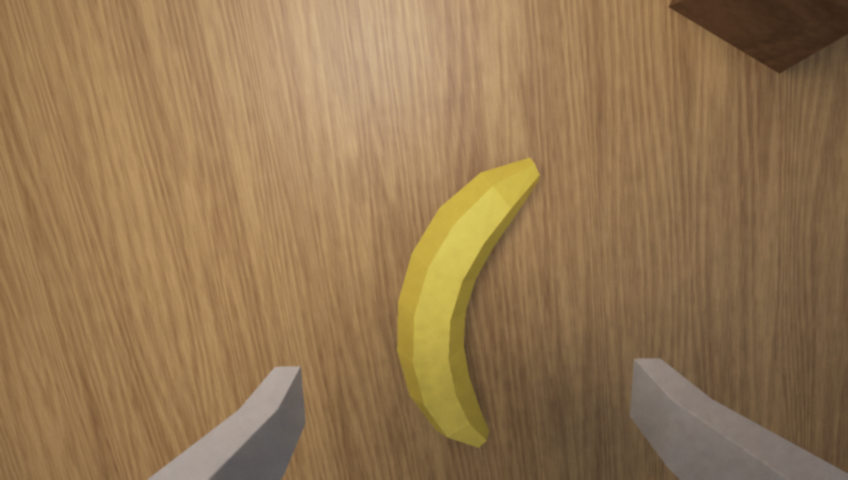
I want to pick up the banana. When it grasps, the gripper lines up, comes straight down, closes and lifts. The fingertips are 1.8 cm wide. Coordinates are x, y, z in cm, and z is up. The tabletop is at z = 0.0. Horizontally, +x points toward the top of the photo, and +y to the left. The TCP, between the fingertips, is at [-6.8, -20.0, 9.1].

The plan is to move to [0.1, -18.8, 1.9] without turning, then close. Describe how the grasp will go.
The fingers miss it, and close on air.

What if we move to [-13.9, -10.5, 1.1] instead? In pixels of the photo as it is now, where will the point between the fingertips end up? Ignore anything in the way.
[248, 442]

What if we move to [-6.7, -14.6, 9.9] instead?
[262, 405]

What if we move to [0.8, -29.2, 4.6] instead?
[736, 114]

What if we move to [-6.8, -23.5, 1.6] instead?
[533, 302]

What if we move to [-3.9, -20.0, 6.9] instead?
[463, 269]

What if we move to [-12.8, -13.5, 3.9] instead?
[294, 462]

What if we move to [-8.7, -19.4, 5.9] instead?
[443, 396]
